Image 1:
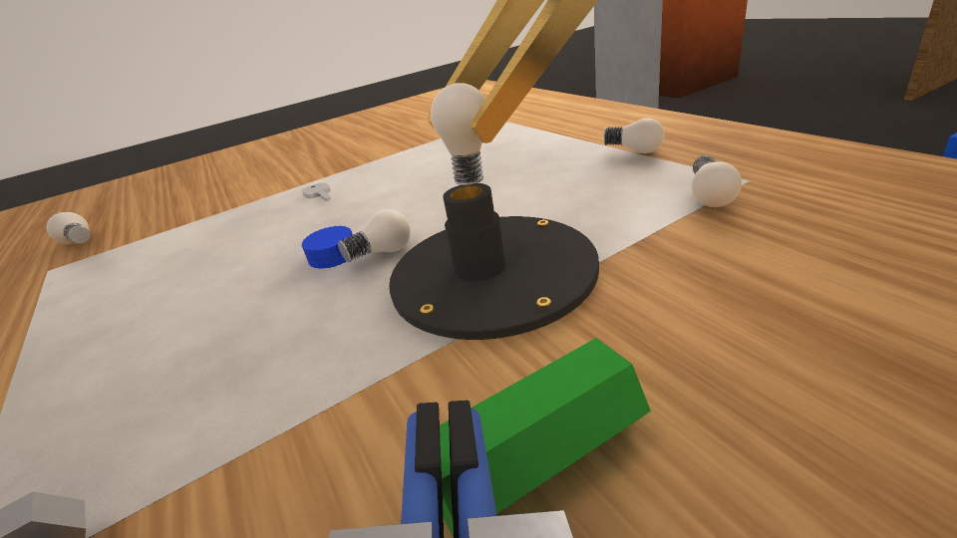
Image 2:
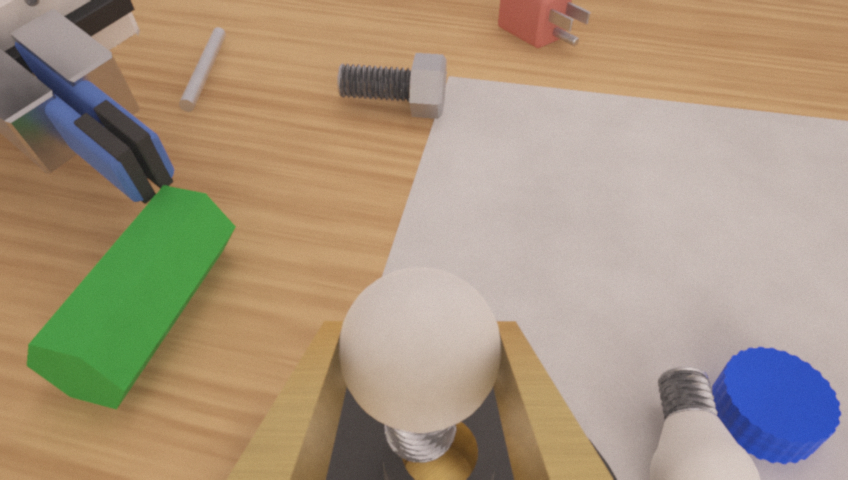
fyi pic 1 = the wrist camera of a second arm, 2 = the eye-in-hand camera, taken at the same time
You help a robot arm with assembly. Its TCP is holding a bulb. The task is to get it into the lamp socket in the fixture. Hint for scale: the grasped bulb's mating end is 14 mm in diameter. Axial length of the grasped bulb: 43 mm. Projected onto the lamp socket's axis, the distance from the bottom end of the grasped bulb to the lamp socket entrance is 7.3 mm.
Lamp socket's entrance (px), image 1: (466, 192)
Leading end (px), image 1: (469, 180)
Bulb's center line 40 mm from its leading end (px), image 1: (457, 90)
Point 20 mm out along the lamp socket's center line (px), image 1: (459, 152)
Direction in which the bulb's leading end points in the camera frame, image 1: [0.12, 0.86, 0.50]
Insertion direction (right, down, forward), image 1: [0.15, 0.84, 0.52]
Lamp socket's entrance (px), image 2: (439, 450)
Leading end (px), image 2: (420, 429)
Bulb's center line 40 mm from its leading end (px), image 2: (420, 311)
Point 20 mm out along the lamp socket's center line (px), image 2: (442, 399)
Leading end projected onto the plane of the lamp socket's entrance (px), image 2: (420, 446)
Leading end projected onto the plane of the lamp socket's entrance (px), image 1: (471, 194)

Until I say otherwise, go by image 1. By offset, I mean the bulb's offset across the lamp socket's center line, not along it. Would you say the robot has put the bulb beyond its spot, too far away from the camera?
No

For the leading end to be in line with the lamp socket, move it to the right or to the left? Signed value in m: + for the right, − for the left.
-0.0020

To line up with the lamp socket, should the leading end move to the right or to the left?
Left

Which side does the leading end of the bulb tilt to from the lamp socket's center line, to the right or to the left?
Left

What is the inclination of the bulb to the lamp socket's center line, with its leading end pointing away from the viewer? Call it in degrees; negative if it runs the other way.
-2

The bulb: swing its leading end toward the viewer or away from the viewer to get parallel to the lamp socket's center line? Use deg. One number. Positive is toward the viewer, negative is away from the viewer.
-2

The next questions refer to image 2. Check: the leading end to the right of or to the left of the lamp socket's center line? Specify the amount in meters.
Left, 0.0040 m
